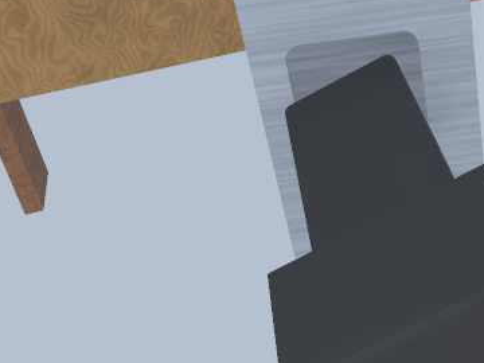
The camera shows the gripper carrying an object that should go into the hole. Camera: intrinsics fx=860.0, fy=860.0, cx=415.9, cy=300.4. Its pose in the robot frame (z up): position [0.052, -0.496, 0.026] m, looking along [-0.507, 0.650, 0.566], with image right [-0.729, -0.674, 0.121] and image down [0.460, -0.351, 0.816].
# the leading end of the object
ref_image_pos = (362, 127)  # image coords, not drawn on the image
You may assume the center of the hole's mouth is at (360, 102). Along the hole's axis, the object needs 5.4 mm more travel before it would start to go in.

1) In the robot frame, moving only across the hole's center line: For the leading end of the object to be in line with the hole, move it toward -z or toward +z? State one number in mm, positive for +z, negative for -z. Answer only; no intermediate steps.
-3.9

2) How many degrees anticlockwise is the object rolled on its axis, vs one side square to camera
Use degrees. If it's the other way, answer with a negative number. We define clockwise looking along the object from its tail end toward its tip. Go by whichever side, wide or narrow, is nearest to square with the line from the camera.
9

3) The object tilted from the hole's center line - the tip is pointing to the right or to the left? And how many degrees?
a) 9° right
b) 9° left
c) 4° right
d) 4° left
b

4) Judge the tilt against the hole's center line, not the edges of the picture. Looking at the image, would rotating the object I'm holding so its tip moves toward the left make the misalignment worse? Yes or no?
Yes

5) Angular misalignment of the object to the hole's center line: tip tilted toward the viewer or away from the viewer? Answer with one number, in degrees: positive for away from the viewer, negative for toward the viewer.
-3

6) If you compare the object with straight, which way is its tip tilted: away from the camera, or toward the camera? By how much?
Toward the camera, 3 degrees

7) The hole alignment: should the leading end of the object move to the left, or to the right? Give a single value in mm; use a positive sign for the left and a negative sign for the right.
0.5

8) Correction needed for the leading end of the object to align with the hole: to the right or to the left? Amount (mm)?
0.5 mm left

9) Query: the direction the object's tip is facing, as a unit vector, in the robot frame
[-0.52, 0.85, -0.08]

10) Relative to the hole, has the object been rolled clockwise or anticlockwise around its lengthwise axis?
Anticlockwise

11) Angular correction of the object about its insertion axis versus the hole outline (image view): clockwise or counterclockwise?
clockwise

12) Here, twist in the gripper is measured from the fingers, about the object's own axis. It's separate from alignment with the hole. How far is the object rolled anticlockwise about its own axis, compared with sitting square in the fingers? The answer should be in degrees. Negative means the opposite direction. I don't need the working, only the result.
-18

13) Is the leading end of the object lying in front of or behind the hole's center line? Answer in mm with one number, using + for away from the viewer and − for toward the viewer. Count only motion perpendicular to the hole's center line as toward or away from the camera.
3.9

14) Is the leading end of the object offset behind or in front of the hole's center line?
Behind

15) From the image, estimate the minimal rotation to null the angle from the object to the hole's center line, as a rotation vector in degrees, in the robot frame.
[3, 3, 8]
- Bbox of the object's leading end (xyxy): [288, 56, 432, 192]
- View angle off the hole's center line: 21°
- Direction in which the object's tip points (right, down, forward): [-0.20, -0.60, 0.77]
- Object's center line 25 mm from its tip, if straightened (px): (363, 177)
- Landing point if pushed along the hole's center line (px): (362, 118)
